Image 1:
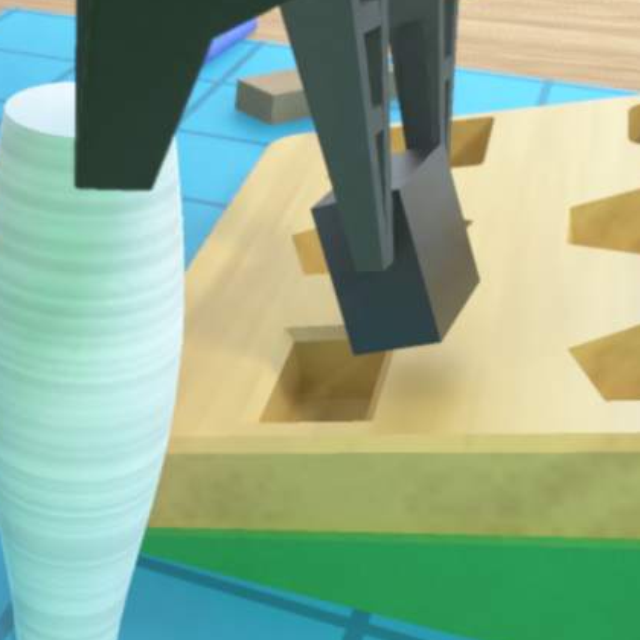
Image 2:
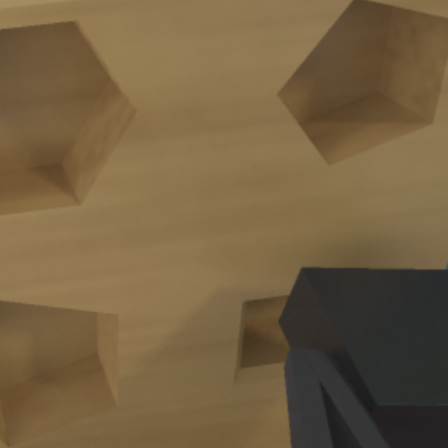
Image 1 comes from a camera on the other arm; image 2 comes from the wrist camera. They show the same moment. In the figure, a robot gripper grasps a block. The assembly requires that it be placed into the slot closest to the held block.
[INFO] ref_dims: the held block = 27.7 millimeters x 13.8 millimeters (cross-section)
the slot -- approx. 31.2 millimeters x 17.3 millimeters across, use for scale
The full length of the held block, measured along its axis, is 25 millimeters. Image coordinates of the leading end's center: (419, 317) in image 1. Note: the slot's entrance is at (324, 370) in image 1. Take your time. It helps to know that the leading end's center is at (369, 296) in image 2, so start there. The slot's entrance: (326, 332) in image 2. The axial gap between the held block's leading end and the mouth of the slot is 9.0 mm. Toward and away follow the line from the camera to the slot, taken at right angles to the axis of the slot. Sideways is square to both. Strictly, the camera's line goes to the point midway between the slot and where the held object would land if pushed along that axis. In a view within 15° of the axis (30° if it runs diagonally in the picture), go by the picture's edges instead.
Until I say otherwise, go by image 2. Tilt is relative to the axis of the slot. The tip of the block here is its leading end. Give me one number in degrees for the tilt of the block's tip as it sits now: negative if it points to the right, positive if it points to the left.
-11°
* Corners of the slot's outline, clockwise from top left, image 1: (292, 331), (389, 327), (361, 415), (253, 416)

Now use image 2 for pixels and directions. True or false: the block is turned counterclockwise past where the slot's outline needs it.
False

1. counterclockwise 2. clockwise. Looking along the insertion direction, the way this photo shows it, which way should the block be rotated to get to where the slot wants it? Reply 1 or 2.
1
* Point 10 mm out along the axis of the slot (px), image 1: (316, 317)
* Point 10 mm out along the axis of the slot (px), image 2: (358, 371)
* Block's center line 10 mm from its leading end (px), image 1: (403, 260)
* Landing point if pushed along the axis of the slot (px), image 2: (337, 263)

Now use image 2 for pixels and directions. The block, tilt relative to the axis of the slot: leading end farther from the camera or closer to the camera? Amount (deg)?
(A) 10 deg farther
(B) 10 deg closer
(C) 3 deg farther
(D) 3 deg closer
D

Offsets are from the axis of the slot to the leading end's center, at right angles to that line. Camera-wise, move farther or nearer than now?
Farther

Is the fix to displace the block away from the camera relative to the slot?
Yes
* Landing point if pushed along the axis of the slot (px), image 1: (425, 366)
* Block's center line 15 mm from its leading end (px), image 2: (417, 373)
